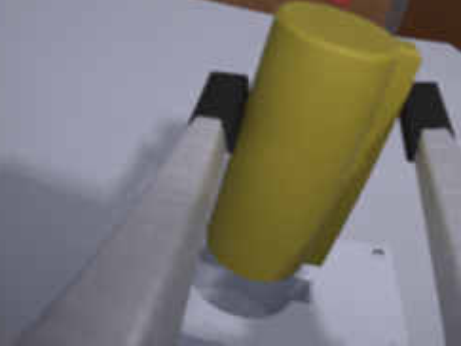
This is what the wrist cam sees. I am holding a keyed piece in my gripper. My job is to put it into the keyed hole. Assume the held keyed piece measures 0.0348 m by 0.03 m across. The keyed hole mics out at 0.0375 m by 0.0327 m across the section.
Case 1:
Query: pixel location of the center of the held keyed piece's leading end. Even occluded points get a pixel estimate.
[255, 245]

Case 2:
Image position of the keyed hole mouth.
[243, 275]

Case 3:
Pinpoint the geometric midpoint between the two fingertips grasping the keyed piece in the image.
[323, 91]

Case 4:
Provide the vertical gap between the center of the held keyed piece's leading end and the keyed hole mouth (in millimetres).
15.6

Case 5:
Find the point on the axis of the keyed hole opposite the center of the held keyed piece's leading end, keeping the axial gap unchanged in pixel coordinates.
[255, 248]

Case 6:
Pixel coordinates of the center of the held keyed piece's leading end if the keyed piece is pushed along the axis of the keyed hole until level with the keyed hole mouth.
[244, 272]

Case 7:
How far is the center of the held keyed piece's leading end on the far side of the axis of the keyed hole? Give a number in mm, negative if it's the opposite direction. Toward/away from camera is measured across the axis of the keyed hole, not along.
1.2

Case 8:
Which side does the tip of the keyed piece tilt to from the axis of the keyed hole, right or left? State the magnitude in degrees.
0°

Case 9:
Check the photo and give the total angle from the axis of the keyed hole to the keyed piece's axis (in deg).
0
